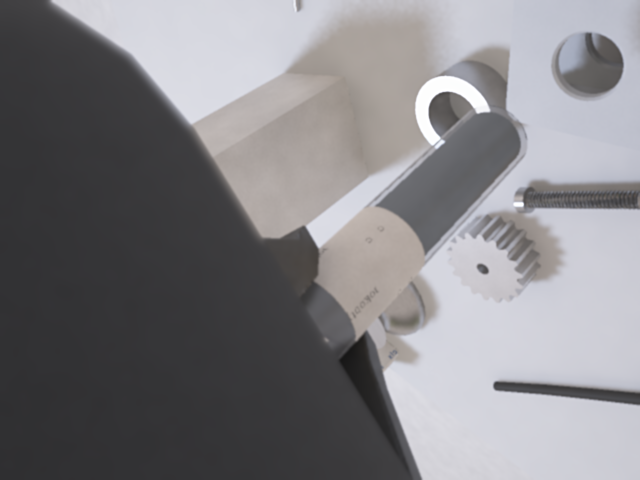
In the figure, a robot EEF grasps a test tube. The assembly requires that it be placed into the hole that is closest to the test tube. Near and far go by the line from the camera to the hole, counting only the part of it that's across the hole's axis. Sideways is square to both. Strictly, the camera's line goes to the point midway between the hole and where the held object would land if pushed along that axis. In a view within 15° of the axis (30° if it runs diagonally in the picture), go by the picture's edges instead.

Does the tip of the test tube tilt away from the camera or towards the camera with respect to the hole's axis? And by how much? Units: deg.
towards, 1°
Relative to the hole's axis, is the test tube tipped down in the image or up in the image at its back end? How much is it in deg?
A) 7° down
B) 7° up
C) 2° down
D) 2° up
C
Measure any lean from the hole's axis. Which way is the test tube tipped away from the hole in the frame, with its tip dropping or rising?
rising
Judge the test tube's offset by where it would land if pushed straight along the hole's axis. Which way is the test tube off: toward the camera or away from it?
Away from the camera, 7.7 mm.
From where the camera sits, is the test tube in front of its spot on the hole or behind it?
behind
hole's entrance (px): (586, 67)
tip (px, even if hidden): (495, 135)
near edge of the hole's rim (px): (613, 43)
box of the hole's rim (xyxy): [553, 33, 622, 98]
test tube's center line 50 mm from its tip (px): (387, 242)
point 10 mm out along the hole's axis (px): (571, 80)
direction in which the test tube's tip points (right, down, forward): [0.65, -0.59, 0.48]
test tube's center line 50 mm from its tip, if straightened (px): (383, 234)
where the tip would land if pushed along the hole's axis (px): (562, 77)
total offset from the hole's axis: 8.2 mm
